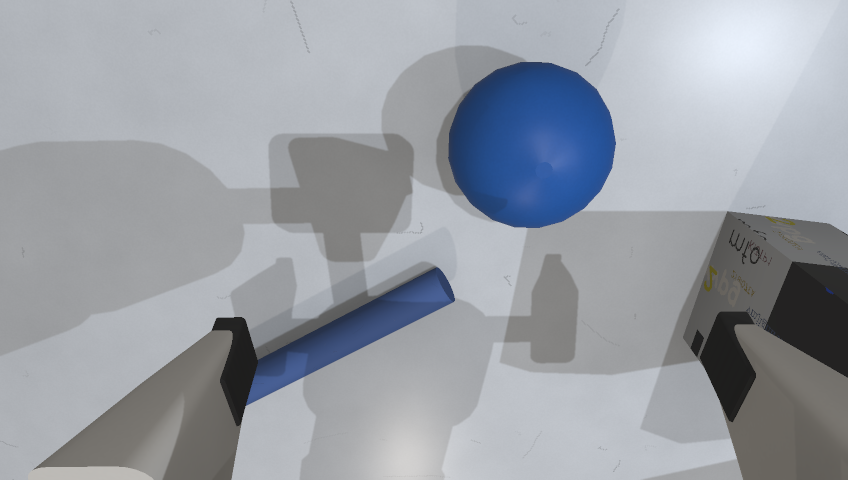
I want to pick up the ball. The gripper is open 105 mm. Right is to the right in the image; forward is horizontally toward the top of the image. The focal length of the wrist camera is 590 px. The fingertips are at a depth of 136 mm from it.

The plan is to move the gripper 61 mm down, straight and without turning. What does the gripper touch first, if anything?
Nothing

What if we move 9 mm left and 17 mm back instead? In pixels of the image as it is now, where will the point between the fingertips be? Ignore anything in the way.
(440, 395)

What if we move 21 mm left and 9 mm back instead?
(390, 370)
